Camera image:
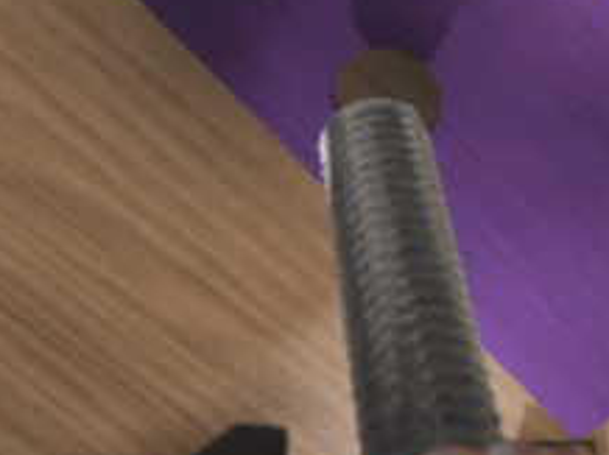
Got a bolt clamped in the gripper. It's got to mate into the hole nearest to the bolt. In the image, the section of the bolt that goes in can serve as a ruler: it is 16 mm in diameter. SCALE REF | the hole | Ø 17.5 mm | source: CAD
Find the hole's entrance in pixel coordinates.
(386, 99)
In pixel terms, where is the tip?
(373, 135)
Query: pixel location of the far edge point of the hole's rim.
(371, 145)
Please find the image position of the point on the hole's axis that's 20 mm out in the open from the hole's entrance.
(366, 162)
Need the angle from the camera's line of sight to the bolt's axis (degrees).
42°
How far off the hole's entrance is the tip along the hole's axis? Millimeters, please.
10.3 mm
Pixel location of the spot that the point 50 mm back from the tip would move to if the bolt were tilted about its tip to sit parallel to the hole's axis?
(295, 371)
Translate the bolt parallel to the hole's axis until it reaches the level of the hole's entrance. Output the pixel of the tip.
(383, 104)
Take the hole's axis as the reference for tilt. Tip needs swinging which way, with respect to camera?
Away from the camera.
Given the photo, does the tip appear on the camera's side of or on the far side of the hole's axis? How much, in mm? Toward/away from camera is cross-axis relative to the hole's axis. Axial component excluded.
far side, 1.1 mm
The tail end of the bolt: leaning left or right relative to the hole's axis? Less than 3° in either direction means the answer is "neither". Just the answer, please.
right
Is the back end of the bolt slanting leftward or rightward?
It slants rightward.
